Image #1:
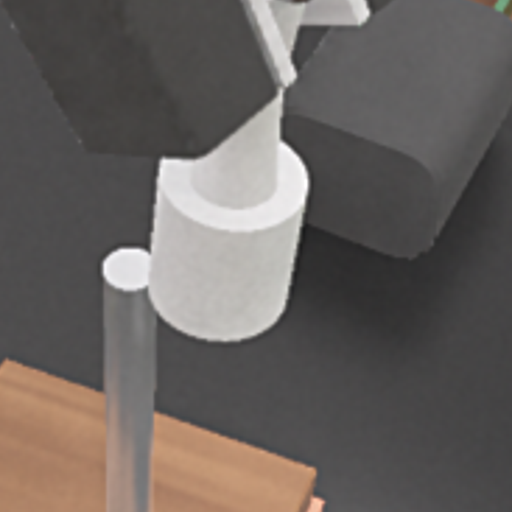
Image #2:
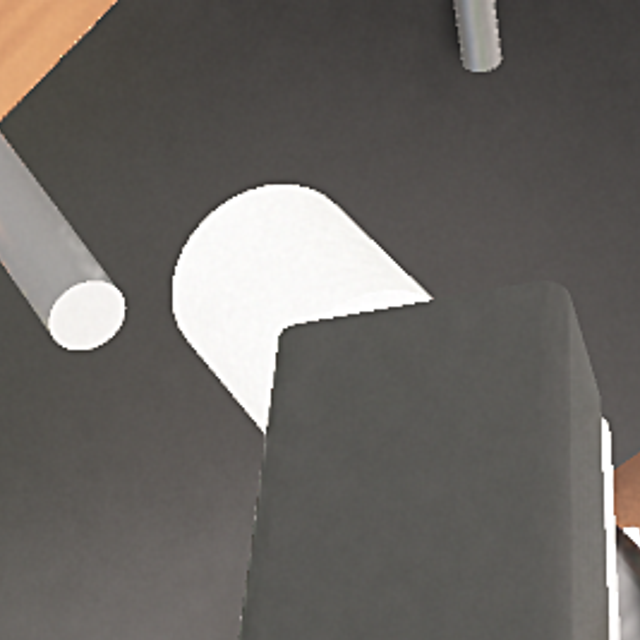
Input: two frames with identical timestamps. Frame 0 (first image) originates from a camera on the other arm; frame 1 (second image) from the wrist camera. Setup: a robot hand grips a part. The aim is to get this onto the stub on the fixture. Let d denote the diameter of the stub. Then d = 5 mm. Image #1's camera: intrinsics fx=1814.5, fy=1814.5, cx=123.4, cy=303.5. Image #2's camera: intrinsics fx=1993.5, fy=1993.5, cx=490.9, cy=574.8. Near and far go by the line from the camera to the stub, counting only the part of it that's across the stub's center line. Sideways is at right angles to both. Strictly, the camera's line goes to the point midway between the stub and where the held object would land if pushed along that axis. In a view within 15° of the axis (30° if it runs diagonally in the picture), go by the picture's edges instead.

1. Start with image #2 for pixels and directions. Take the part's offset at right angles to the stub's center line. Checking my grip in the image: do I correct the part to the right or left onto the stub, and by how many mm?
Left, 10 mm
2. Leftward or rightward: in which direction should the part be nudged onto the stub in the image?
Leftward
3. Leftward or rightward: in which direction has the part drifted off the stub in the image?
Rightward
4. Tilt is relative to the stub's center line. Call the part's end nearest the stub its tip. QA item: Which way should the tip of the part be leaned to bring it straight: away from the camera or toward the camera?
The tip should be leaned 4° toward the camera.
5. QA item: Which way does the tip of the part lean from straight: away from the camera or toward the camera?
The tip leans 4° away from the camera.
